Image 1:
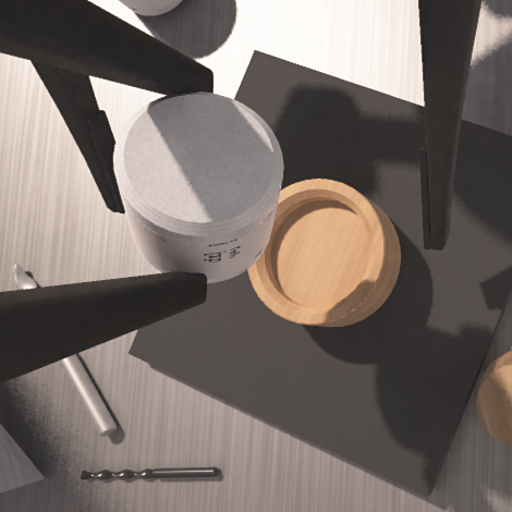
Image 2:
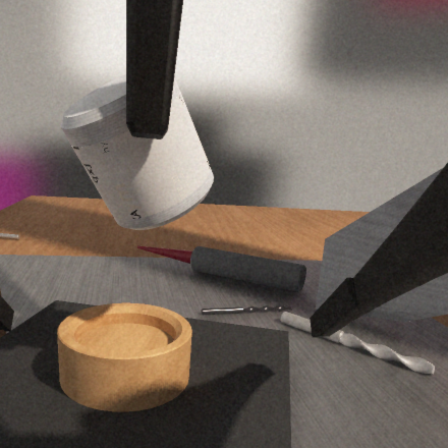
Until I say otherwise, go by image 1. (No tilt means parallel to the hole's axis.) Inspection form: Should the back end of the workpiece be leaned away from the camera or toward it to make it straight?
The back end should be leaned 24° away from the camera.
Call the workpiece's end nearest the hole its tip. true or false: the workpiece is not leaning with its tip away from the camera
false
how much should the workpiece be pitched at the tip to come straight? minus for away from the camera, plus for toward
+24°
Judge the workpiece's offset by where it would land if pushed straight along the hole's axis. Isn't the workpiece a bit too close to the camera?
No
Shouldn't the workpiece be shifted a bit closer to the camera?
Yes
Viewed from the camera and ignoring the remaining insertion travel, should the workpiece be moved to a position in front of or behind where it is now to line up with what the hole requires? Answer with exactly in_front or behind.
in_front
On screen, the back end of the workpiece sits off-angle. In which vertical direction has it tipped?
Up
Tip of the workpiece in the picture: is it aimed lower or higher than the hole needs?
lower
